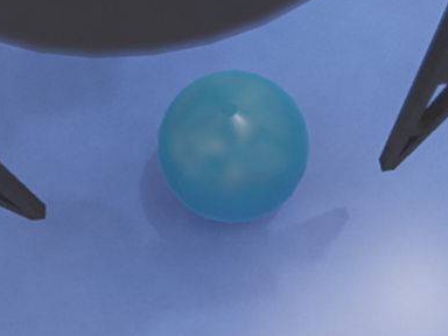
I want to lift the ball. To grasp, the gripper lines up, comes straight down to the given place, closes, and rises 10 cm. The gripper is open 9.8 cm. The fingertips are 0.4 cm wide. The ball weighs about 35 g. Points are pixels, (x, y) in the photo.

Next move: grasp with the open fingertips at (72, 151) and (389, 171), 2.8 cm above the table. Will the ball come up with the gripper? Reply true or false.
true
